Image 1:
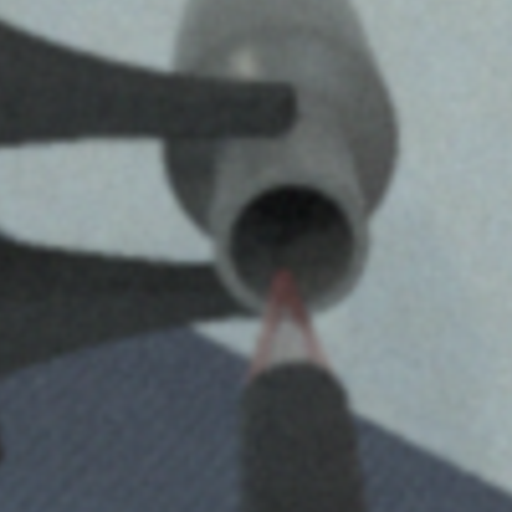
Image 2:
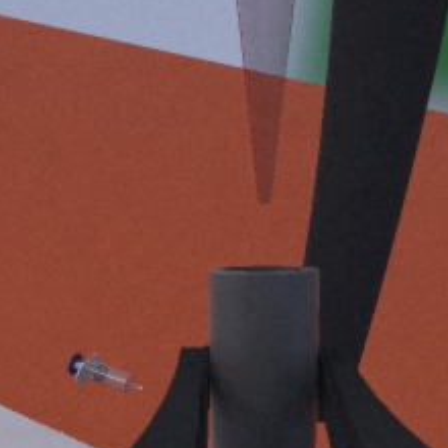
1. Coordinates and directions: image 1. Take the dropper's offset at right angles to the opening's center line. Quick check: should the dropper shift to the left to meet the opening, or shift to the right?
It should shift to the right.
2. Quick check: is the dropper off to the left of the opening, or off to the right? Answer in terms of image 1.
It's off to the left.
